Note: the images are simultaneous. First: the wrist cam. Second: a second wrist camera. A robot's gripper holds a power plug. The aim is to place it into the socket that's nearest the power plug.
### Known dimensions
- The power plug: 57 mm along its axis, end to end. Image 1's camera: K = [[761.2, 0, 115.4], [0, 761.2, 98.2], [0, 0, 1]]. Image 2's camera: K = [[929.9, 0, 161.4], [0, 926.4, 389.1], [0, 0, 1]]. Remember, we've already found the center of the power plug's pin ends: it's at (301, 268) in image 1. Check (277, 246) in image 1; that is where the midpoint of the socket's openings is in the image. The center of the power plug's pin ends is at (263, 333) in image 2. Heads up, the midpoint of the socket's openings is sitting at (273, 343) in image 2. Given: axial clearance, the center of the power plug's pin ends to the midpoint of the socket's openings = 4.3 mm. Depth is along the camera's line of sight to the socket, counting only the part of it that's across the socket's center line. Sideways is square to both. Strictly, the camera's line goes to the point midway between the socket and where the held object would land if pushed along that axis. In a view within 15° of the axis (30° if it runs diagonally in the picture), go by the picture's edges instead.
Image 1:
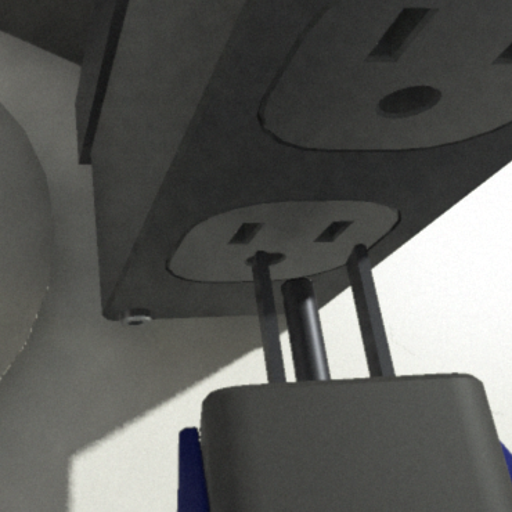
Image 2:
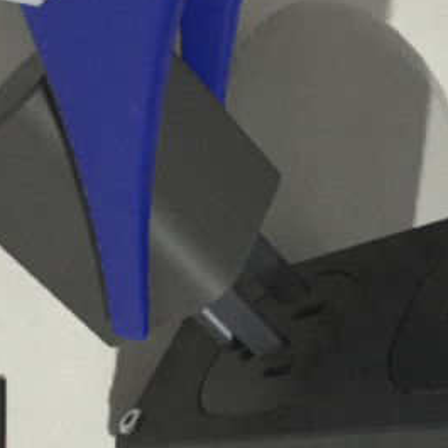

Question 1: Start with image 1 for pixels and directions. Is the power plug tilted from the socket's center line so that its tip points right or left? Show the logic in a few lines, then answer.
Tip at (301, 268)
20 mm back along its center line: (329, 422)
If it were straight, that would be at (334, 423)
The difference has a component of 5.0 px left
At about 8.2 px/mm, that's 5.0 / 8.2 = 0.6 mm
Its rear end leans asin(0.6 / 20) = 2° that way, so its tip points right
Answer: Right
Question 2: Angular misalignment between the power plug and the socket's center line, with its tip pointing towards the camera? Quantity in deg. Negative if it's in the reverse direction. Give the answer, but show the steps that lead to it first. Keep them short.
If it were straight, the power plug would be seen about 73° from end-on
It's seen about 71° from end-on
Its rear end leans 73 - 71 = 2° towards the camera, so its tip points away from the camera
Answer: -2
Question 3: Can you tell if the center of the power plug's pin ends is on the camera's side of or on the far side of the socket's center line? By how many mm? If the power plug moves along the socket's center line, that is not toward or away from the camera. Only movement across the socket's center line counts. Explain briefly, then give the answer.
Image 1: tip at (301, 268), socket at (277, 246)
Image 2: tip at (263, 333), socket at (273, 343)
Let g be the gap along the axis, d the offset away from image 1's camera, and s the offset to the right in image 1
s ≈ 2.7 mm
In image 1 it looks 3.4 mm out along the axis: 0.95 g + 0.32 d = 3.4
In image 2 it looks -0.2 mm across the axis (down is positive): 0.82 d + 0.57 s = -0.2
Solving: g = 4.3 mm, d = -2.1 mm
Answer: Camera's side, 2.1 mm
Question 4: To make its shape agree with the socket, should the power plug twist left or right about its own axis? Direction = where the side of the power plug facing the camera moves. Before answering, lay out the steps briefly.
Across its tip, its midline runs from (250, 271) to (353, 264)
Matched to the socket, that would run from (252, 267) to (350, 268)
So it's rolled about 13° left
Answer: Right
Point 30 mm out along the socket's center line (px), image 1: (323, 476)
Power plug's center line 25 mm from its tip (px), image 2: (165, 231)
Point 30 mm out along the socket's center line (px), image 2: (152, 230)
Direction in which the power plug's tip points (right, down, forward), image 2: [0.67, 0.62, 0.40]
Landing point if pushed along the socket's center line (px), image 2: (280, 348)
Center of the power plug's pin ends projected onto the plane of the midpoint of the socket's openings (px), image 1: (295, 238)
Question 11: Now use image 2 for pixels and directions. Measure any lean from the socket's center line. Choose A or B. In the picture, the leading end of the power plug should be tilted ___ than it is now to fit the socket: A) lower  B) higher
B
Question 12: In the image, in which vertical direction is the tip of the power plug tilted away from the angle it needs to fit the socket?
Down
